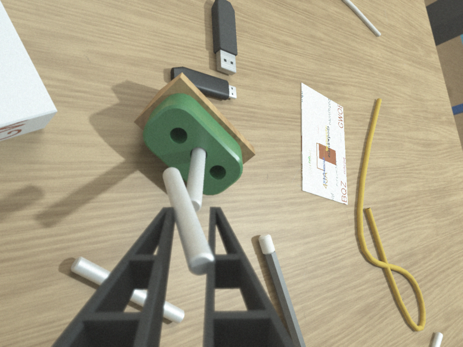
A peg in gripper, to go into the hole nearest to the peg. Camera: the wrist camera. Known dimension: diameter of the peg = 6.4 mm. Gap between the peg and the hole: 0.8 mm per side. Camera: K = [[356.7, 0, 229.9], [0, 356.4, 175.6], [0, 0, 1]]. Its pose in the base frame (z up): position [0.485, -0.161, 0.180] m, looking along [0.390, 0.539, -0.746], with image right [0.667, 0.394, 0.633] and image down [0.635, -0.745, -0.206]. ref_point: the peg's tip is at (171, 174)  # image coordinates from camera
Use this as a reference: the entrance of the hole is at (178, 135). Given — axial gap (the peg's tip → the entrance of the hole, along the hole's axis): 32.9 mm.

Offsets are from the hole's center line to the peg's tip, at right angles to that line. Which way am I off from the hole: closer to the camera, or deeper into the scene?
Deeper into the scene.
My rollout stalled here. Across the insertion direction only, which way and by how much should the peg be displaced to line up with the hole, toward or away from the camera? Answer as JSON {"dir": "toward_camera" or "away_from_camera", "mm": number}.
{"dir": "toward_camera", "mm": 1.0}
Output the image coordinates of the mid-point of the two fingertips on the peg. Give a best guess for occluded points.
(192, 214)
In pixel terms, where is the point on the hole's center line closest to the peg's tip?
(169, 172)
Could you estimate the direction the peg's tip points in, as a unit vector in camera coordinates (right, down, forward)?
[-0.28, -0.40, 0.88]
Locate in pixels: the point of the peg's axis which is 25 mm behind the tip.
(181, 206)
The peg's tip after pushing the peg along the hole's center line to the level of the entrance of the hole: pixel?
(180, 138)
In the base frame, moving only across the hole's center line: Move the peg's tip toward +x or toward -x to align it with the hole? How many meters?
0.0013 m -x
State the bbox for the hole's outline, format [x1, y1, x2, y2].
[169, 127, 187, 143]
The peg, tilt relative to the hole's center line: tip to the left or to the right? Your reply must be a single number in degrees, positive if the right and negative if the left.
-12.5
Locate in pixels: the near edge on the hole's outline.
(180, 127)
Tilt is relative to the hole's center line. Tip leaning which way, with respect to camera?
Away from the camera.
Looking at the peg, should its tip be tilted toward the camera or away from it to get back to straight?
toward
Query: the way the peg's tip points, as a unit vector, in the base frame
[-0.09, 0.66, -0.75]
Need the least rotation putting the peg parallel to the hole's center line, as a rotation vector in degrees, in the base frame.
[15, -3, -5]
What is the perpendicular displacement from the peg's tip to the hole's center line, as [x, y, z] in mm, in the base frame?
[-1.3, 0.2, 0.3]
